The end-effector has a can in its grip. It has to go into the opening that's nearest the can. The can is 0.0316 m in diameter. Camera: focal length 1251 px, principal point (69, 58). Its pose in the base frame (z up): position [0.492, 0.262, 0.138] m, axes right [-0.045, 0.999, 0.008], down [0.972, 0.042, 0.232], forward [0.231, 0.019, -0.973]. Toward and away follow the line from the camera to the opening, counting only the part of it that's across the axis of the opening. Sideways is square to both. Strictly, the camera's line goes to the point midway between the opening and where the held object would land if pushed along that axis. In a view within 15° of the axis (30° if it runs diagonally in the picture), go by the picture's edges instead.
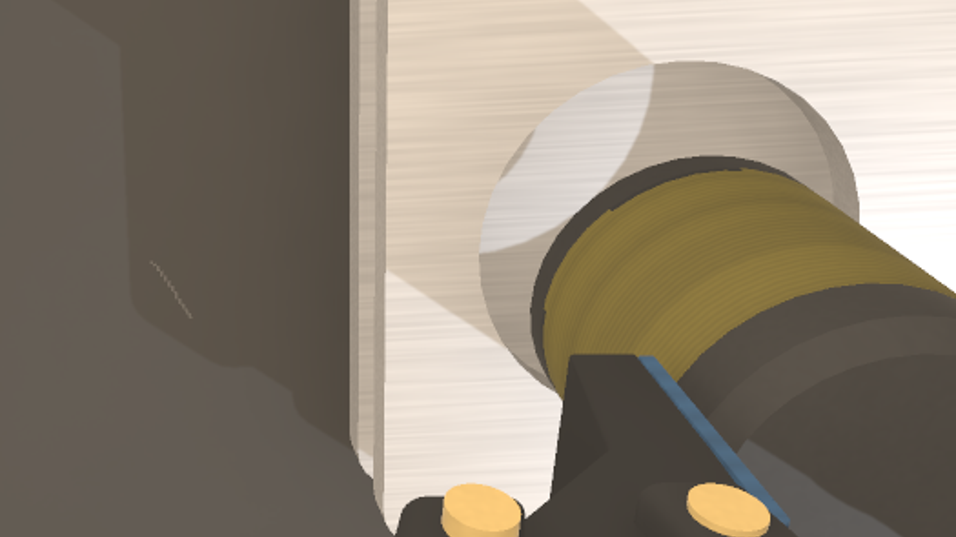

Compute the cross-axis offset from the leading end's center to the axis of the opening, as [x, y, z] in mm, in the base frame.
[-3.7, 0.0, 0.0]
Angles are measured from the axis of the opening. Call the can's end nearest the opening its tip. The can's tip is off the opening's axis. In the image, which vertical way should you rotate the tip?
Down
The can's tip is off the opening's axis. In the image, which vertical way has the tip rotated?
Up
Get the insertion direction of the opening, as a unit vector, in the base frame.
[0.00, 0.00, -1.00]
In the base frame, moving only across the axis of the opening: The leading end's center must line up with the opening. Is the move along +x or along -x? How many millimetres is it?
-x, 3.7 mm
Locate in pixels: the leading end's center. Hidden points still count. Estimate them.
(678, 291)
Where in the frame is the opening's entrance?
(668, 245)
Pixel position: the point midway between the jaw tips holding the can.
(825, 470)
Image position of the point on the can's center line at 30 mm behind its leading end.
(854, 475)
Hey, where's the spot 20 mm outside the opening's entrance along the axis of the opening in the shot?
(776, 330)
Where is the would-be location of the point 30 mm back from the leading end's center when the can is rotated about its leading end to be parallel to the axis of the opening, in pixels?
(863, 449)
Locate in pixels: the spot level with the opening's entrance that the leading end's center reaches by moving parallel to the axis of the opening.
(663, 278)
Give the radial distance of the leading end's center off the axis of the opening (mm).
3.7 mm
